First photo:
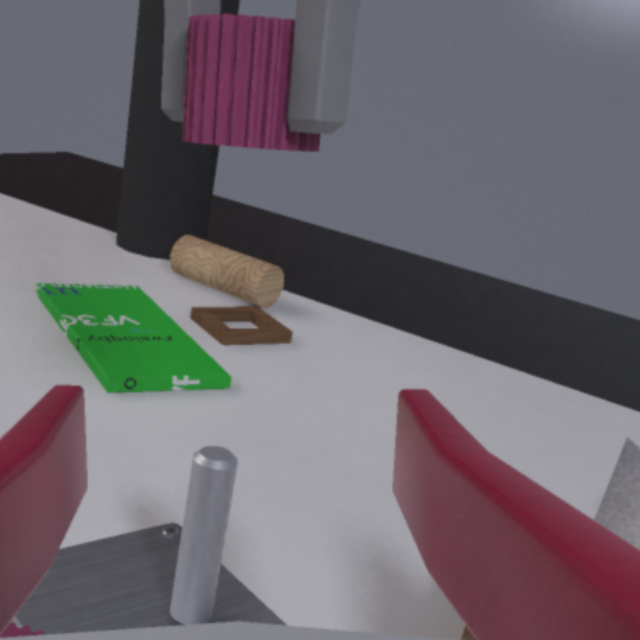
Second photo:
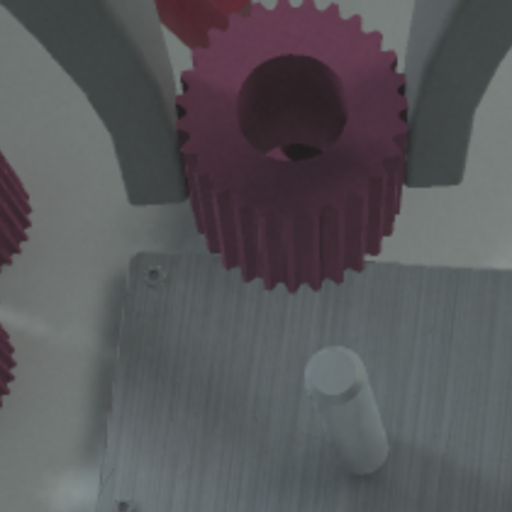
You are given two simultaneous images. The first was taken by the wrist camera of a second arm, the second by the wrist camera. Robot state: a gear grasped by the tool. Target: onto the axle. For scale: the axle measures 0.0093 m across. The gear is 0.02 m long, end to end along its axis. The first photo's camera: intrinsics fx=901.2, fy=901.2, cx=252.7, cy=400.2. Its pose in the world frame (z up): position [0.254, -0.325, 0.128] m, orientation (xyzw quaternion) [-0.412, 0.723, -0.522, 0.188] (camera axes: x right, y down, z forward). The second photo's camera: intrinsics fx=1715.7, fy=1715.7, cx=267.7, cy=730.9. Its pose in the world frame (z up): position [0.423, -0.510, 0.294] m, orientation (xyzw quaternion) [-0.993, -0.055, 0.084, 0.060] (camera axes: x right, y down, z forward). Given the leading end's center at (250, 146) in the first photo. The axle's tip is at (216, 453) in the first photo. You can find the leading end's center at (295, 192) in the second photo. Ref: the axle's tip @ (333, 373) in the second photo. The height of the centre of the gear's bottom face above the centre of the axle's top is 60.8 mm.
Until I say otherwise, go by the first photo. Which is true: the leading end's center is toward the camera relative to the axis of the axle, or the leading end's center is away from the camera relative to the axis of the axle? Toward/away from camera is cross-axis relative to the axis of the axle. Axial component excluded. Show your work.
The first photo: leading end at (250, 146), axle at (216, 453)
The second photo: leading end at (295, 192), axle at (333, 373)
Let g be the gap along the axis, d the offset away from the first photo's camera, and s the offset to the right in the first photo
s ≈ -2.6 mm
In the first photo it looks 55.2 mm out along the axis: 0.9 g + 0.44 d = 55.2
In the second photo it looks 20.8 mm out along the axis: 0.35 g - 0.84 d - 0.41 s = 20.8
Solving: g = 60.5 mm, d = 1.7 mm
=> away

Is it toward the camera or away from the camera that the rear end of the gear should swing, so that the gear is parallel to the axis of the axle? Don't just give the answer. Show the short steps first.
If it were straight, the gear would be seen about 83° from end-on
It's seen about 88° from end-on
Its rear end leans 88 - 83 = 5° away from the camera, so its leading end points toward the camera
=> toward

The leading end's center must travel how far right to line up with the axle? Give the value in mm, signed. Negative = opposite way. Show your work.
Leading end at (250, 146), axle at (216, 453)
Gap along the axis ≈ 60.8 mm
Pushed straight on, it lands at (204, 447)
Its miss has a component of 12.8 px left
Scale that way ≈ 4.9 px/mm
Offset = 12.8 / 4.9 = 2.6 mm
=> +2.6
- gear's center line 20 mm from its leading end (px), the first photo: (259, 26)
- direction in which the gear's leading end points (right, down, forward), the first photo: [-0.08, 0.95, 0.30]
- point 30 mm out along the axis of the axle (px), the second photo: (306, 298)
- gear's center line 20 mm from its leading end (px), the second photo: (292, 109)
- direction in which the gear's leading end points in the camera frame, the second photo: [0.03, 0.12, 0.99]
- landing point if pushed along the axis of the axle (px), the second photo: (354, 368)
